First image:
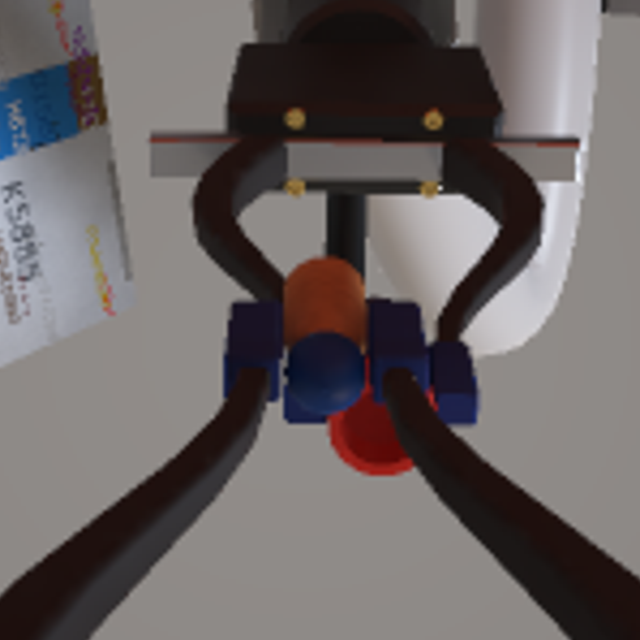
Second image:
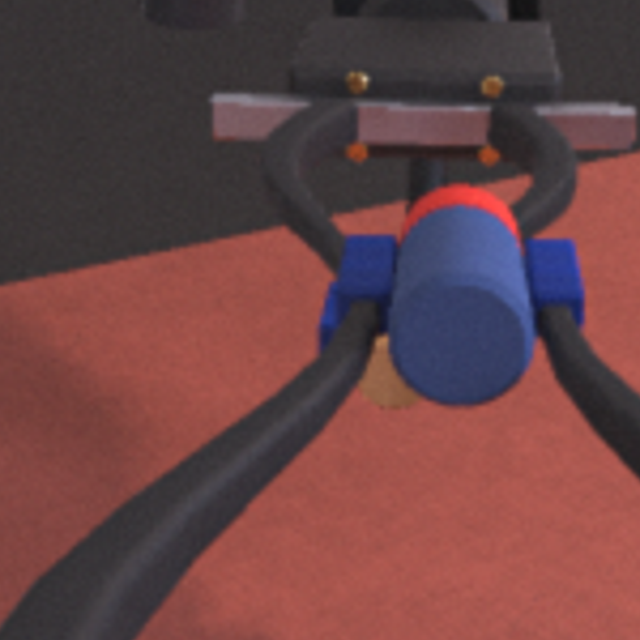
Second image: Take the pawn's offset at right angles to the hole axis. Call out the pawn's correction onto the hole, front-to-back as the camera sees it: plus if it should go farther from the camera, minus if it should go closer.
-23.6 mm
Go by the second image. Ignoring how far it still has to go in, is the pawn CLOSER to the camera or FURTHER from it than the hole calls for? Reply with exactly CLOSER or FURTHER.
FURTHER
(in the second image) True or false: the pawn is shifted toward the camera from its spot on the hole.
False
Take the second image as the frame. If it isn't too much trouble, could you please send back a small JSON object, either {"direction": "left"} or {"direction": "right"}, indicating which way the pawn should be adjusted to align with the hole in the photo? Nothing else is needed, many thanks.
{"direction": "right"}
